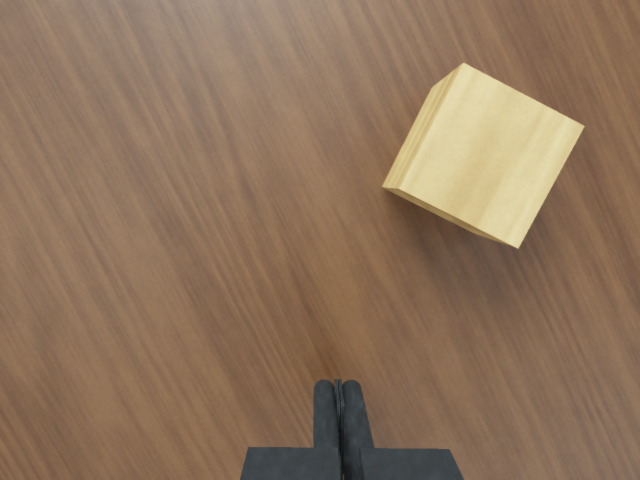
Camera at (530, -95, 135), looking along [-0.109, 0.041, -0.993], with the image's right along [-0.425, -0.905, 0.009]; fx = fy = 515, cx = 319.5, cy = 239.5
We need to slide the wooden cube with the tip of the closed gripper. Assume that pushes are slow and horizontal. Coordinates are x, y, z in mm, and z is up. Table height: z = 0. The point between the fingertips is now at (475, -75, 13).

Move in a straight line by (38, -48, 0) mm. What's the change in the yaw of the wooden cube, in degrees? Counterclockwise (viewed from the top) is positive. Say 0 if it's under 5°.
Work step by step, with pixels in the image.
The push goes from (337, 413) to (451, 194).
In the image, it goes mostly up.
The center of mass is at (470, 160).
The push's line passes through the center of mass.
Pushing up, through the center of mass, slides it with almost no turn.
Answer: 0

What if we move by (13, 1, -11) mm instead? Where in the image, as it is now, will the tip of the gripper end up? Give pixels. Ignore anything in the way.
(311, 355)

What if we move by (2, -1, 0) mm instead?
(337, 404)
